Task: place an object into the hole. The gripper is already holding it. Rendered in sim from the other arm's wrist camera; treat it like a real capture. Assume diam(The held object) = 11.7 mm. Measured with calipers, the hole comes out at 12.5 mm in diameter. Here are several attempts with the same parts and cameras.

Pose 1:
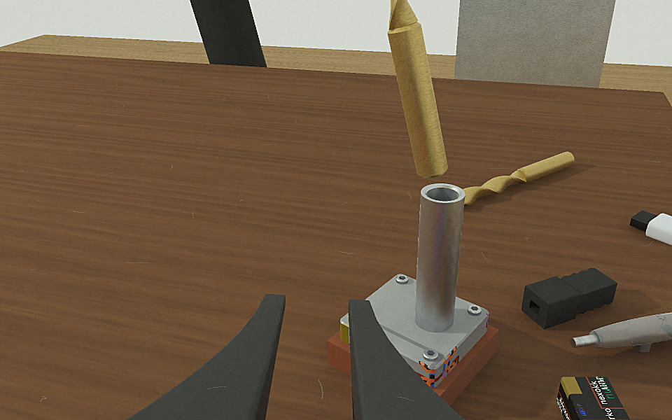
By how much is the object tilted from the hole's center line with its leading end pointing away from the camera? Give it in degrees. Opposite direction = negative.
-2
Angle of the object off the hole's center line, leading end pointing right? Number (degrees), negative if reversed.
14
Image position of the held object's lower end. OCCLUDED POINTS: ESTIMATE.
(433, 172)
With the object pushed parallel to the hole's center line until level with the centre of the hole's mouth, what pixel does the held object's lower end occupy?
(431, 193)
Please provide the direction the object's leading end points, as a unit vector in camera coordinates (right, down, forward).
[0.25, 0.89, 0.39]
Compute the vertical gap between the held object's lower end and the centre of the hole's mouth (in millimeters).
8.8

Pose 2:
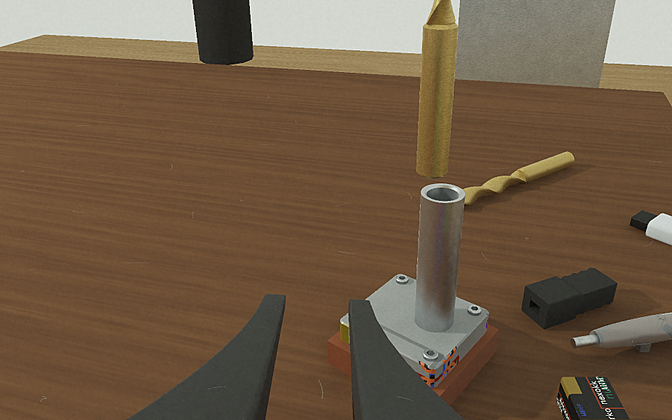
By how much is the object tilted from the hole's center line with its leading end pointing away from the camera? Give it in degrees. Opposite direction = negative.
0
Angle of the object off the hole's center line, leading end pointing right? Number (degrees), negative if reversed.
0
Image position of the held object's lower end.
(431, 173)
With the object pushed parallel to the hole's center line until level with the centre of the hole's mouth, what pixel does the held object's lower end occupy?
(430, 193)
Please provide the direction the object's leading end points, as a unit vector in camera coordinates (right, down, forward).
[0.02, 0.88, 0.47]
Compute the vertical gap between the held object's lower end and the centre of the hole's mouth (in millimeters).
8.4

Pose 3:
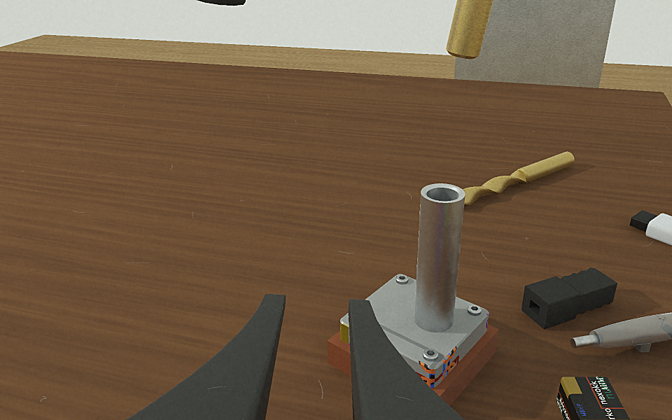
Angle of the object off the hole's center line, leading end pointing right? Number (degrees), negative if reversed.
-9
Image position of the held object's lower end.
(461, 55)
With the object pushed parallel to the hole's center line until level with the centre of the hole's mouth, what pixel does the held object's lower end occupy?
(451, 188)
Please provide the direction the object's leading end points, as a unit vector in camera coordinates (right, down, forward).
[-0.14, 0.87, 0.47]
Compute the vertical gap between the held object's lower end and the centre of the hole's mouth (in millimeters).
51.5

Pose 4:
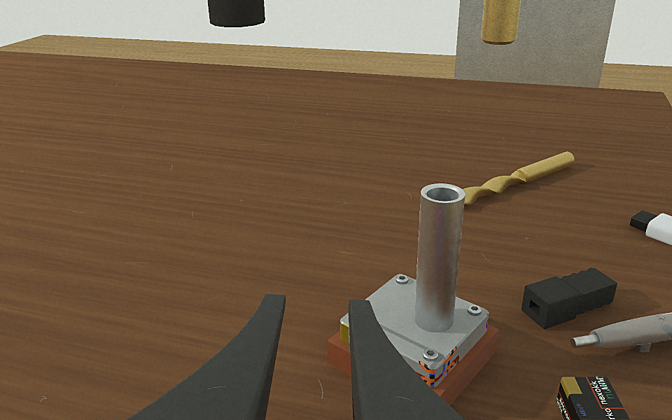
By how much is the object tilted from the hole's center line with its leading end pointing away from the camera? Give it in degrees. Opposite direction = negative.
0
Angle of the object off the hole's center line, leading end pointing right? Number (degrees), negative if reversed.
0
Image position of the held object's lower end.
(498, 41)
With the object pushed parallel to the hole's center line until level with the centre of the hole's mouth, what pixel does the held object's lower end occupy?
(482, 191)
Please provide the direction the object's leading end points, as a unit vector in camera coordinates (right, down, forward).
[0.02, 0.88, 0.47]
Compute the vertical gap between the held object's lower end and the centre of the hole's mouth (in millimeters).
56.5

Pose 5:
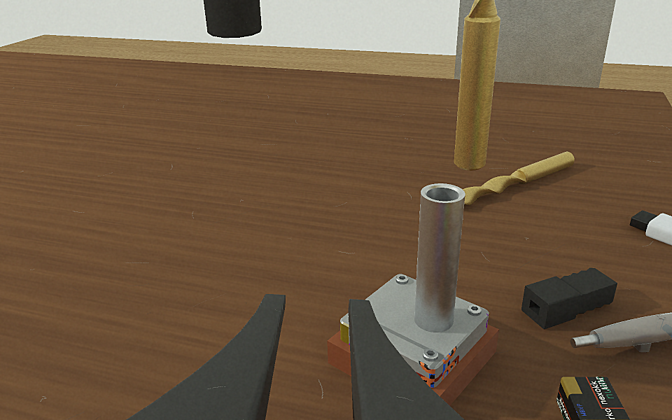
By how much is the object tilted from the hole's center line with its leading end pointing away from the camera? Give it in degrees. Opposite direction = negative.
2
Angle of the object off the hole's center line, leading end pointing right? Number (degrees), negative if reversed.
0
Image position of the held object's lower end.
(469, 165)
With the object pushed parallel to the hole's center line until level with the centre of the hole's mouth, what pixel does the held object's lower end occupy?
(467, 189)
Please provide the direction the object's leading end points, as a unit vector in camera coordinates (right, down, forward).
[0.03, 0.87, 0.50]
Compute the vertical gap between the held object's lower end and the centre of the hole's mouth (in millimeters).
10.4

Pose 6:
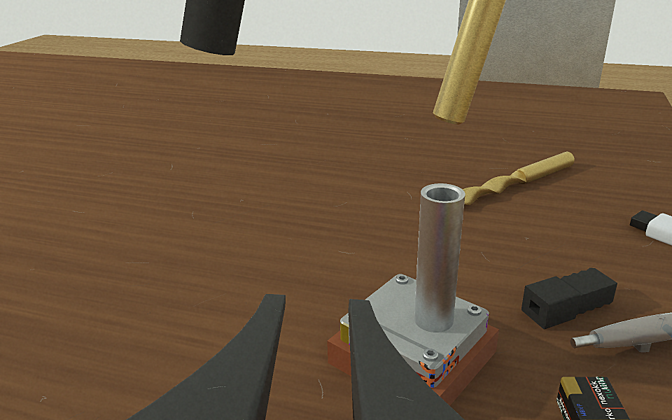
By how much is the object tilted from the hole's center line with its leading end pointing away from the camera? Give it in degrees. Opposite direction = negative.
-8
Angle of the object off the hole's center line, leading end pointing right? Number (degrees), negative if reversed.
-14
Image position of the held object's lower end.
(447, 120)
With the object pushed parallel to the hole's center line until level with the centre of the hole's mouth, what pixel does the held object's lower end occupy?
(442, 192)
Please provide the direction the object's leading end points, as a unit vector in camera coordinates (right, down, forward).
[-0.24, 0.90, 0.37]
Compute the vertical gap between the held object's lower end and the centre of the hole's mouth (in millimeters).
29.3

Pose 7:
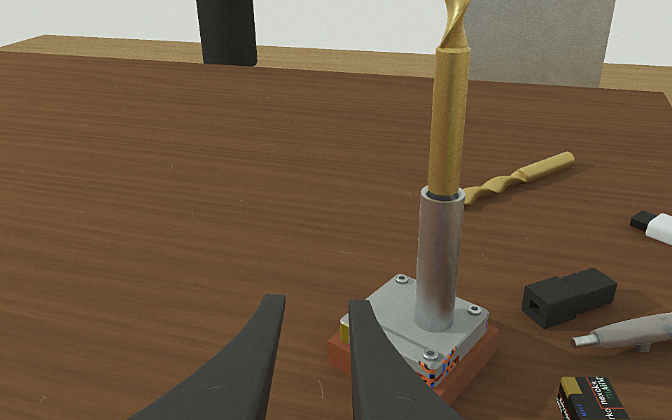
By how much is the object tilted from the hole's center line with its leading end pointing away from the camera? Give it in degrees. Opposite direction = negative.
0
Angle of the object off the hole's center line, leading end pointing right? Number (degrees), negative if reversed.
0
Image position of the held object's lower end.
(443, 191)
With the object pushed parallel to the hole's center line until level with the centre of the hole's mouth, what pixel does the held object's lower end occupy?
(442, 192)
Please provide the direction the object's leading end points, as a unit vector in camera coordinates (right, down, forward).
[0.02, 0.88, 0.47]
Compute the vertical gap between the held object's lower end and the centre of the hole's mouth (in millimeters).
0.7

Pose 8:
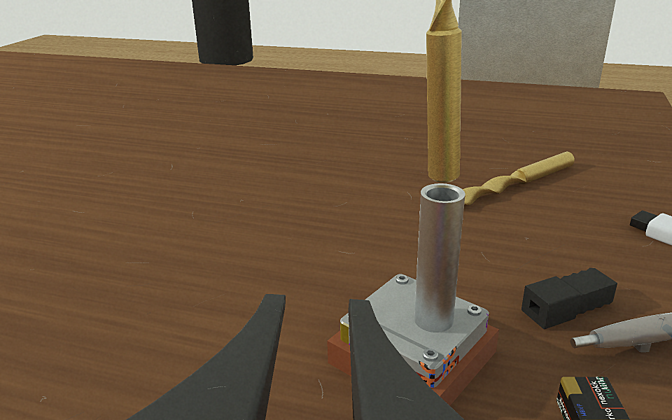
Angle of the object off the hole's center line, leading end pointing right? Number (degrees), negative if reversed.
4
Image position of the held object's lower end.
(443, 177)
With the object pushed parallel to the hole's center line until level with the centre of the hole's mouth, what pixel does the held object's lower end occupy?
(442, 192)
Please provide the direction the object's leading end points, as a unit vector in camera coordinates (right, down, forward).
[0.09, 0.88, 0.47]
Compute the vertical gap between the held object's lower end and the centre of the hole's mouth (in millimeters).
6.6
